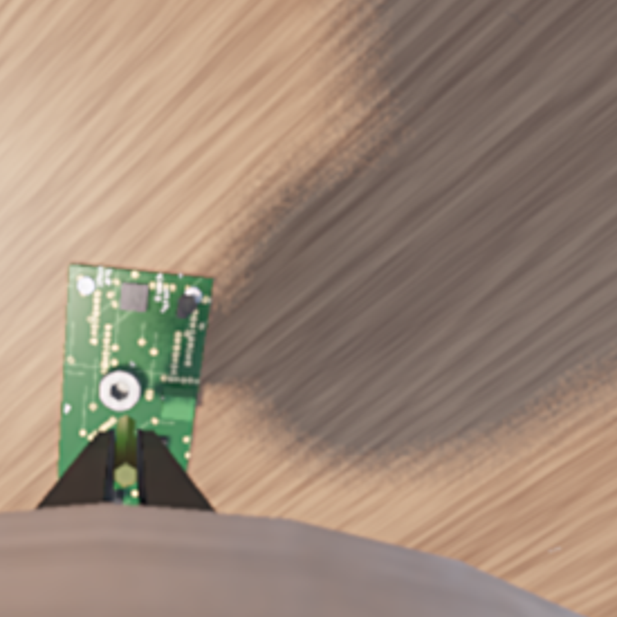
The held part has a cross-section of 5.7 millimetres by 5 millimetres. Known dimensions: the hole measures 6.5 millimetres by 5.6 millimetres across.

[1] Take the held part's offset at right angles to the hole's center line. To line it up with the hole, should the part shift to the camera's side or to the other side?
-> the camera's side
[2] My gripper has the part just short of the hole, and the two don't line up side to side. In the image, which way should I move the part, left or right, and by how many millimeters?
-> Left, 3.4 mm
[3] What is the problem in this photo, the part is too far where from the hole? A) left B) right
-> B
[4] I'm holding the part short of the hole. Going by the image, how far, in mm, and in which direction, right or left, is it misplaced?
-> 3.4 mm, right
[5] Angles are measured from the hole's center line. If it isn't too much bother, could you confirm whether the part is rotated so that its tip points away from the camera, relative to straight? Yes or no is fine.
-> Yes
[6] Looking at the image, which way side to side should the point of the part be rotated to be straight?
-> Right
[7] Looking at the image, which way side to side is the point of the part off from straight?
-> Left
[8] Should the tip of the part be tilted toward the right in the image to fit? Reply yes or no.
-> yes
